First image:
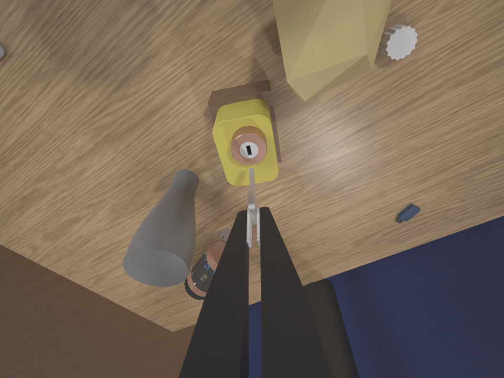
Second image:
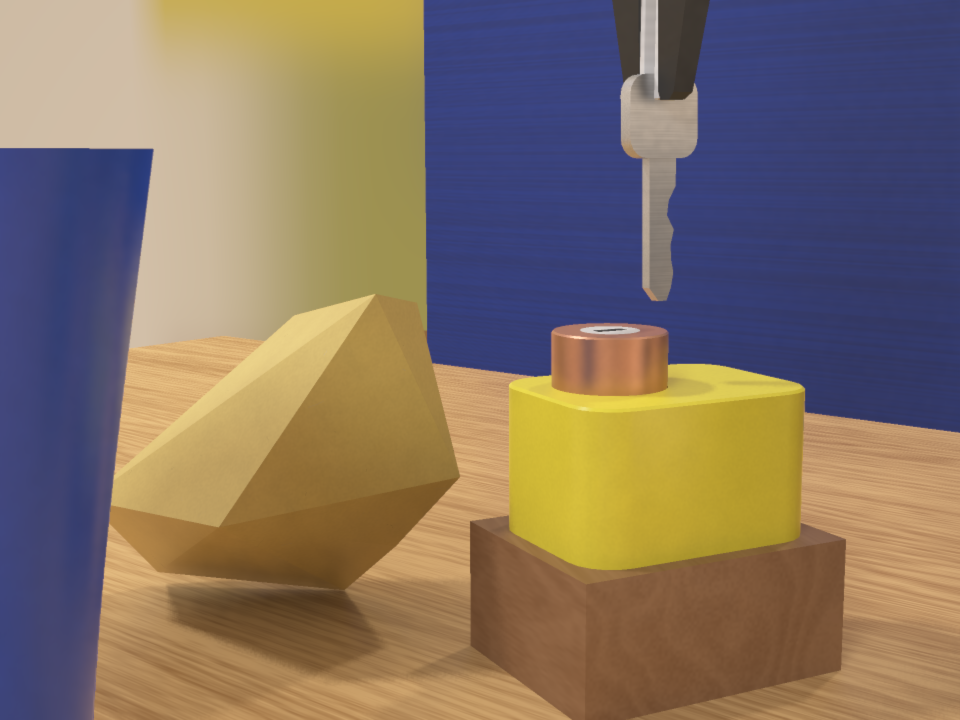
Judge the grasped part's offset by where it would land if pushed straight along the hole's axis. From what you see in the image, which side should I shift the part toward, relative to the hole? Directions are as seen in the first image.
The left
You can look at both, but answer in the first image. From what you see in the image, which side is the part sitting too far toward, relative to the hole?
The right
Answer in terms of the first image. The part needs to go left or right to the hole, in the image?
Left
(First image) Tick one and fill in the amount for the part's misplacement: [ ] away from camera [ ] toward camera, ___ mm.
Away from camera, 12.6 mm
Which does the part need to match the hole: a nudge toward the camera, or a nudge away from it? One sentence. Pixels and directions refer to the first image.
It needs a nudge toward the camera.
